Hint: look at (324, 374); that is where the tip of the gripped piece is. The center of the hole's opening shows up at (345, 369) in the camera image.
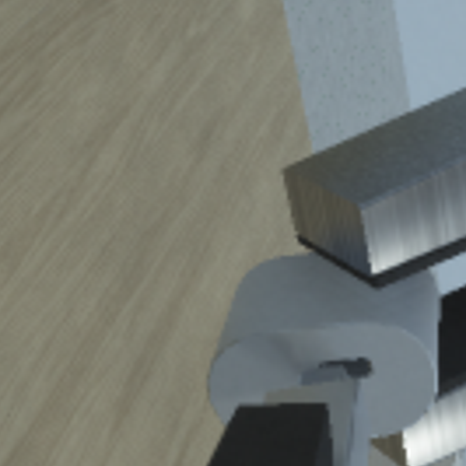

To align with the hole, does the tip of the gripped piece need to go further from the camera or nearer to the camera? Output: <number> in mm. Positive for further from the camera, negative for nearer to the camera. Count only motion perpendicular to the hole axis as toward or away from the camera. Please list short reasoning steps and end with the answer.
Tip at (324, 374), hole at (345, 369)
Gap along the axis ≈ 0.1 mm
Pushed straight in, it lands at (324, 373)
Its miss has a component of 7.4 px further from the camera
Scale that way ≈ 9.35 px/mm
Offset = 7.4 / 9.35 = 0.8 mm
So: -0.8
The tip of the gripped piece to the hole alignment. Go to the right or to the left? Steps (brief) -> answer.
Tip at (324, 374), hole at (345, 369)
Gap along the axis ≈ 0.1 mm
Pushed straight in, it lands at (324, 373)
Its miss has a component of 19.8 px to the left
Scale that way ≈ 11.0 px/mm
Offset = 19.8 / 11.0 = 1.8 mm
So: Right
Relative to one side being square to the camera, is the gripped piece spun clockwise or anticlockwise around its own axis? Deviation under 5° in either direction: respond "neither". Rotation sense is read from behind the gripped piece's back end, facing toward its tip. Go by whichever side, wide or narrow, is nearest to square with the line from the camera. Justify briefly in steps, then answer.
Across its tip, its midline runs from (302, 378) to (347, 371)
Square to the camera, that would run from (301, 370) to (347, 378)
So it's rolled about 22° anticlockwise
So: Anticlockwise
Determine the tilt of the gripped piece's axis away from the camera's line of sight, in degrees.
32
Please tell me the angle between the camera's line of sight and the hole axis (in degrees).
31
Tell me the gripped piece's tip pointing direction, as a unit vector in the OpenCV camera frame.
[0.01, -0.44, 0.90]
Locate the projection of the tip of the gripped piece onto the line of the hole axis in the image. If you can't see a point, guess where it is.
(345, 370)
